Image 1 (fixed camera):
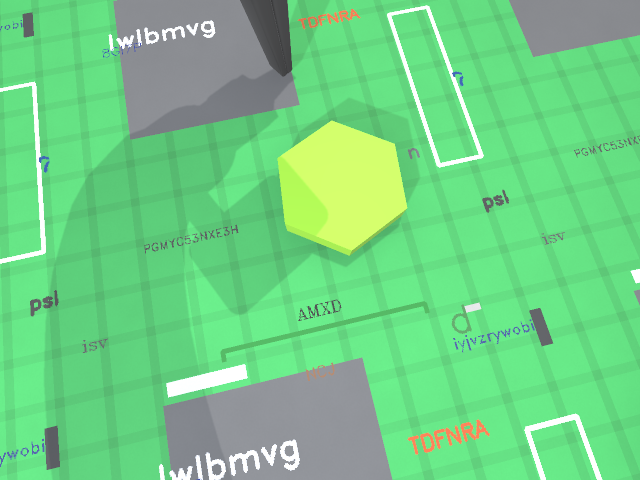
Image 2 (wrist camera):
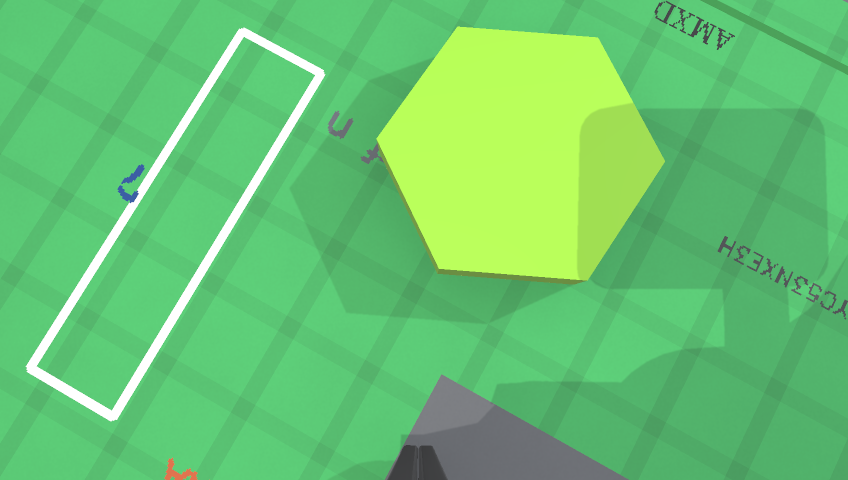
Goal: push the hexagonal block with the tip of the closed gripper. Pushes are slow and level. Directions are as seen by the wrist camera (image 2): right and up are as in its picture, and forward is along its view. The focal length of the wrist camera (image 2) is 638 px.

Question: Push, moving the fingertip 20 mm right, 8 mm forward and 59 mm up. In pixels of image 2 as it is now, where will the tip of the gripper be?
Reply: [494, 235]

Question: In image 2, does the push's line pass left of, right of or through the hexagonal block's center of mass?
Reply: Through it

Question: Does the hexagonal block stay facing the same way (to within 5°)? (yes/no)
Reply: yes
